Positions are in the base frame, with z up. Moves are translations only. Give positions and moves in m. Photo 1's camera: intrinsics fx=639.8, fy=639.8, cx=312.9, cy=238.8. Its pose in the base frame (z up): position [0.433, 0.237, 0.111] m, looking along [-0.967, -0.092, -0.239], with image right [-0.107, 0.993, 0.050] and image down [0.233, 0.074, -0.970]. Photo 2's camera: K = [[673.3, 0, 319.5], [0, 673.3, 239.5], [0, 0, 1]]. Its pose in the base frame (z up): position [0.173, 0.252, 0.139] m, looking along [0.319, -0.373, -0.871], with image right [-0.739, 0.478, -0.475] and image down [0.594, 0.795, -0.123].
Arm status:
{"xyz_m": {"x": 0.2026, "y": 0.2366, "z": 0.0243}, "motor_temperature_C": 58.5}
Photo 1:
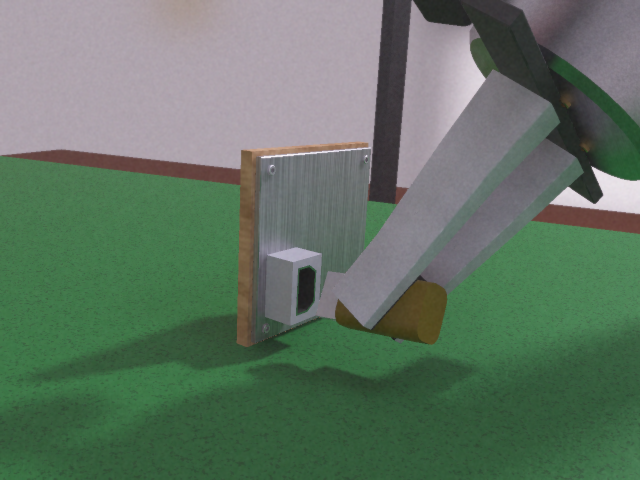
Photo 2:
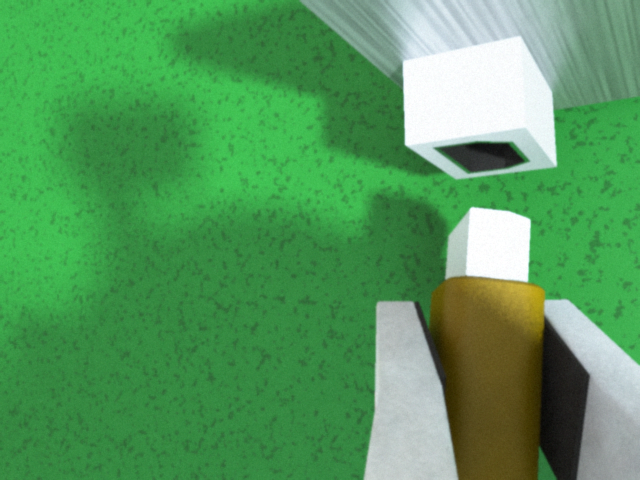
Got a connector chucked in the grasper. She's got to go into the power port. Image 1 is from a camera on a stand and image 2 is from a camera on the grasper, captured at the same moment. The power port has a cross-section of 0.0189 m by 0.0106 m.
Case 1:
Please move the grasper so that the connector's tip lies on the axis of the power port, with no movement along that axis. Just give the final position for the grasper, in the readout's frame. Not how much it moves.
{"x": 0.2025, "y": 0.2367, "z": 0.0244}
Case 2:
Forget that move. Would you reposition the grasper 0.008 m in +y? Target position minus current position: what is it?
{"x": 0.0000, "y": 0.0080, "z": 0.0000}
